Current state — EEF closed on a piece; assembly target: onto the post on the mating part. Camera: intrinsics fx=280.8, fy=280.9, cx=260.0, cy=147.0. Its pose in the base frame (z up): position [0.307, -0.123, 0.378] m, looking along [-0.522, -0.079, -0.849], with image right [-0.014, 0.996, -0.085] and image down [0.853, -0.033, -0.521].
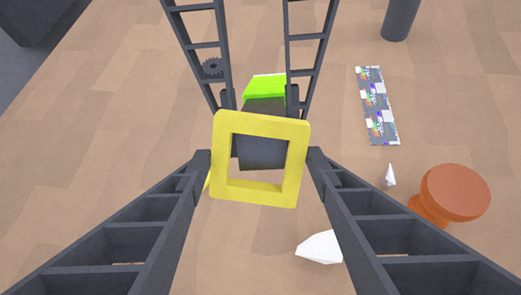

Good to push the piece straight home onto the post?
Not yet. Roll the piece 11.6° counterclockwise, as seen from its back end. Move the piece 1.1 mm right and 2.6 mm to the near side. Then slide it straight on.

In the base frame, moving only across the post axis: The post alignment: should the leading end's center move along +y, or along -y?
+y

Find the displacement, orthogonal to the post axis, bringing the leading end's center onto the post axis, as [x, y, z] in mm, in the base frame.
[-1.4, 1.6, 1.9]

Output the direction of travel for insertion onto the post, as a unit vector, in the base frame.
[-0.80, 0.00, -0.60]

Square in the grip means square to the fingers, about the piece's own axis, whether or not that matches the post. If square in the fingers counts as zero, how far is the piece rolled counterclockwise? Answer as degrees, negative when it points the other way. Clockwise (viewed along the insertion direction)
-8.3

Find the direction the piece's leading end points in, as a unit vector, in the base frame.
[-0.80, 0.00, -0.60]
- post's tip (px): [261, 147]
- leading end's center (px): [258, 156]
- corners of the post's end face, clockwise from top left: [233, 124], [286, 120], [288, 168], [239, 171]
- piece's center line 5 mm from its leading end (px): [257, 161]
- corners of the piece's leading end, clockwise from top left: [217, 108], [310, 120], [294, 200], [212, 188]
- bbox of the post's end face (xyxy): [233, 120, 288, 171]
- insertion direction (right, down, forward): [0.06, -0.37, 0.93]
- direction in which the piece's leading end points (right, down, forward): [0.06, -0.37, 0.93]
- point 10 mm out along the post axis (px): [260, 154]
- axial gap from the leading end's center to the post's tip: 6.9 mm
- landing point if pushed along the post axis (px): [259, 151]
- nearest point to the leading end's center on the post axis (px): [261, 152]
